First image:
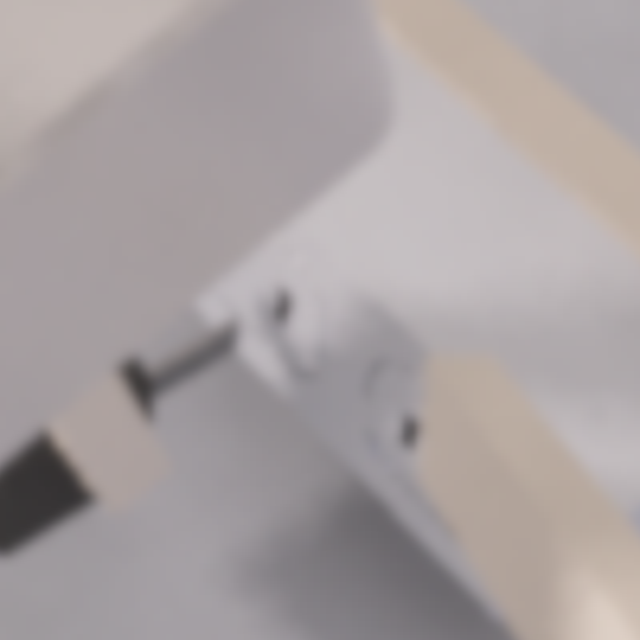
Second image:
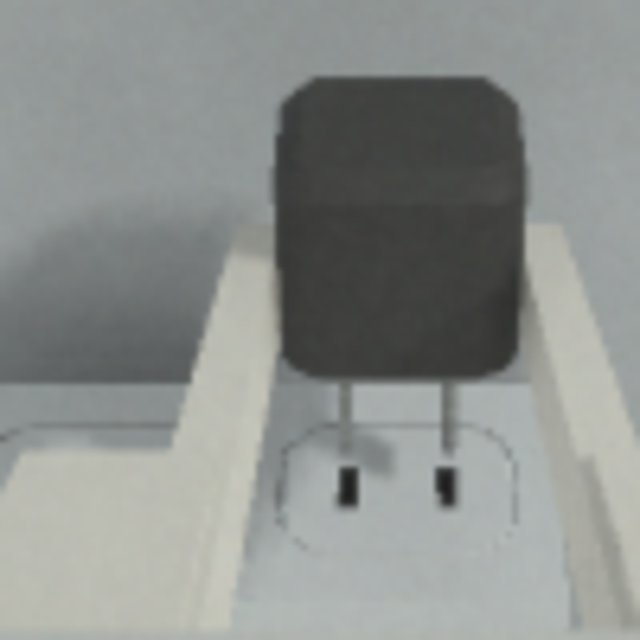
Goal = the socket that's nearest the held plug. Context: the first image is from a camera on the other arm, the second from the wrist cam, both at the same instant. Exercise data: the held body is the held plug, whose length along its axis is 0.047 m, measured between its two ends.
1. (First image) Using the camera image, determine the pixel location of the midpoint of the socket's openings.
(255, 277)
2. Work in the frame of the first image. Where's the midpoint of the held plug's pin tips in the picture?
(209, 302)
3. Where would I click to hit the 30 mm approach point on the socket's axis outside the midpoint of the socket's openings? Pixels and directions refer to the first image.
(86, 378)
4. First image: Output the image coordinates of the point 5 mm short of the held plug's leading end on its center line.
(181, 319)
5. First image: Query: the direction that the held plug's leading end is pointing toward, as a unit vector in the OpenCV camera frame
[0.83, -0.48, 0.28]
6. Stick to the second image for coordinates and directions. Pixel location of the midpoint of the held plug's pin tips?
(397, 442)
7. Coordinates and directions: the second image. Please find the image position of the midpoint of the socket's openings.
(397, 486)
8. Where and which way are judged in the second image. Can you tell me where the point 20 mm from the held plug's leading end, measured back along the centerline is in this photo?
(398, 317)
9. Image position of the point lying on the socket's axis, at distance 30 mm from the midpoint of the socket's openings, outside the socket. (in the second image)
(398, 303)
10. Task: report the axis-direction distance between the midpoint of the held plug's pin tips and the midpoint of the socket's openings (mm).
8
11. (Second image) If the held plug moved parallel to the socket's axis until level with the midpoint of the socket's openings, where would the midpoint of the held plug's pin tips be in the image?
(397, 490)
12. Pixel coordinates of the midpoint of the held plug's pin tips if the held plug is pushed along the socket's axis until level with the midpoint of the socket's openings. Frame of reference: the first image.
(255, 274)
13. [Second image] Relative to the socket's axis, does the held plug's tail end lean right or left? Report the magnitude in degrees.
0°
